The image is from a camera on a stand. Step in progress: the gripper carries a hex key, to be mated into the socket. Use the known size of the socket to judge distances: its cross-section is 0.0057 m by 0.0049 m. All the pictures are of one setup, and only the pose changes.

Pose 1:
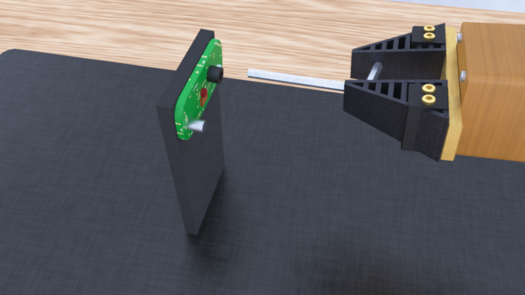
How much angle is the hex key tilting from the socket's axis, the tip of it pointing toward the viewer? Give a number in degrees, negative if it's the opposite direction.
-14.4

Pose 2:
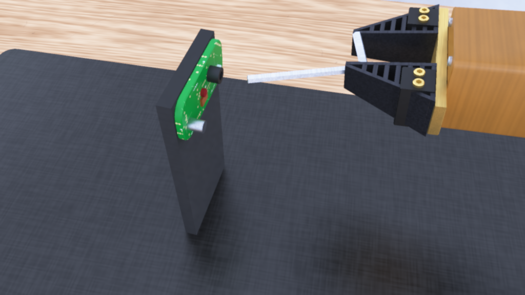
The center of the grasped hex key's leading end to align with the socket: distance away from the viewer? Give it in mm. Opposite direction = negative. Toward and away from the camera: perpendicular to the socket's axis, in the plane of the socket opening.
1
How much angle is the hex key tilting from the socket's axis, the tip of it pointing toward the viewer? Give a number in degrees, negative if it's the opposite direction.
14.2

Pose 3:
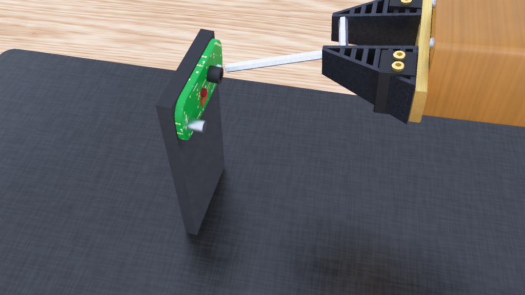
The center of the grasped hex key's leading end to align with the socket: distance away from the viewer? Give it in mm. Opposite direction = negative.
-3
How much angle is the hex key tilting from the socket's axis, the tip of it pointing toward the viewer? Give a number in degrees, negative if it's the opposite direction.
-6.3

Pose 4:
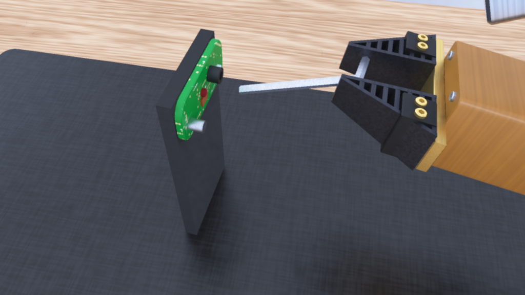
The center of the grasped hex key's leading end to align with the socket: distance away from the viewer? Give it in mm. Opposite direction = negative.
-1
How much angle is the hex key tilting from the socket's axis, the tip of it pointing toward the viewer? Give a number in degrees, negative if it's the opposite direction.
-14.9

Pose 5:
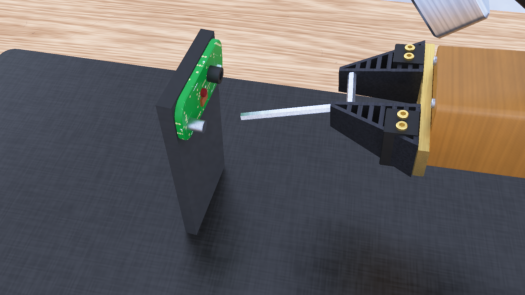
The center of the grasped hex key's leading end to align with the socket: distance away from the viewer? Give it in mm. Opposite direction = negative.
-21
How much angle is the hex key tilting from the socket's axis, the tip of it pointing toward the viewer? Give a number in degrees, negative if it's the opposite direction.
-11.6
